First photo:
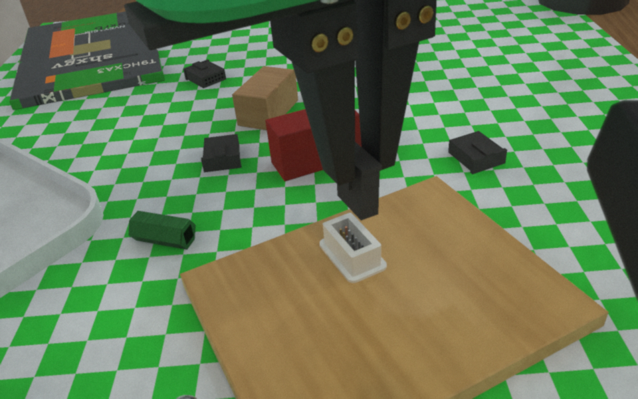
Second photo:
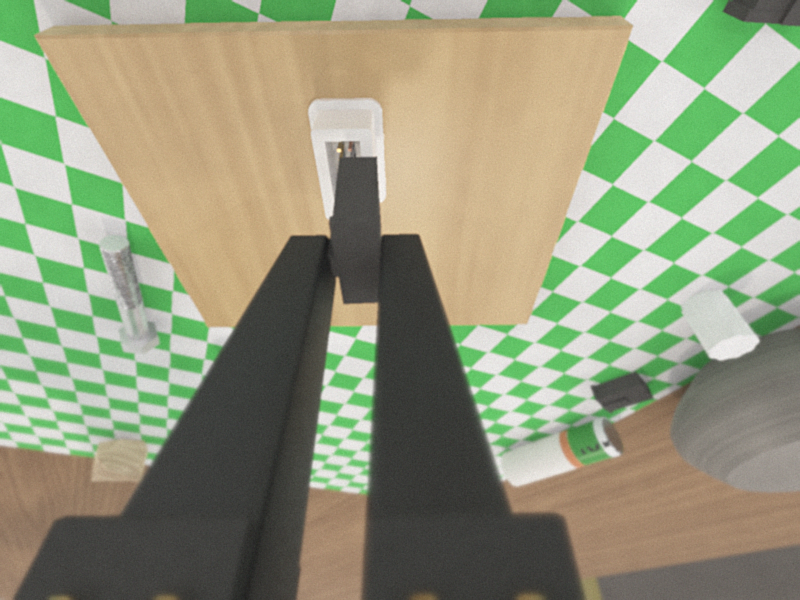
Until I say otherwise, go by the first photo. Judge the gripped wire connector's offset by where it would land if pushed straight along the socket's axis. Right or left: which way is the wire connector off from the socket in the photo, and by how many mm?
Right, 2.8 mm
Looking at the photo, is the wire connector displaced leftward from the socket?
No
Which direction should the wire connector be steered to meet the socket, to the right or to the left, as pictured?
It should be steered to the left.
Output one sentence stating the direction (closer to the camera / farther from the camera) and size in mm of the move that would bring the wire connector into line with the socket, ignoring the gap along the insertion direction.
Move it 4.1 mm closer to the camera.
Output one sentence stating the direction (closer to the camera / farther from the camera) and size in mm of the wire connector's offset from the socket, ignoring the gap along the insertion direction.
The wire connector is 4.1 mm farther from the camera.
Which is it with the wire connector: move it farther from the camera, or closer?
Move it closer to the camera, 4.1 mm.
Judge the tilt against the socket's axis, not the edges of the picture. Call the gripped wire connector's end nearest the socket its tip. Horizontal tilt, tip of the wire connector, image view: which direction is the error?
Left
